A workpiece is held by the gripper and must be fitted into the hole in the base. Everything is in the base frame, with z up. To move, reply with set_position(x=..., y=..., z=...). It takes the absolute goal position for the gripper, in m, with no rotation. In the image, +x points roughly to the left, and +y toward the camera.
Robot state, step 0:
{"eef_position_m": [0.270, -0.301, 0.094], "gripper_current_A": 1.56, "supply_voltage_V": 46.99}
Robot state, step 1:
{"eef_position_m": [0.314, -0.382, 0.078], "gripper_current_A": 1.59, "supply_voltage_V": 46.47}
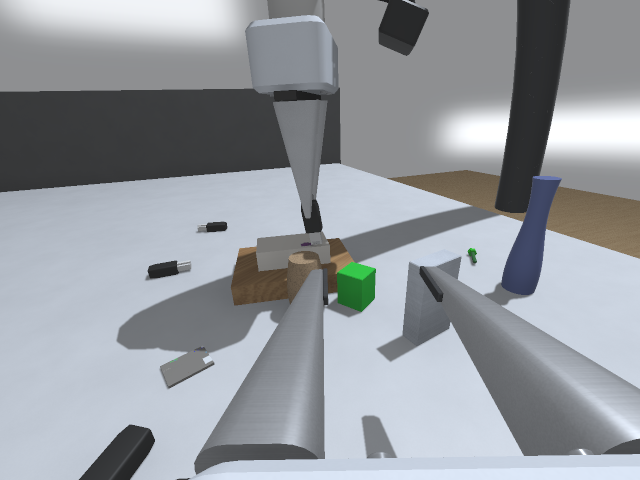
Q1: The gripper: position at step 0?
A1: [0.270, -0.301, 0.094]
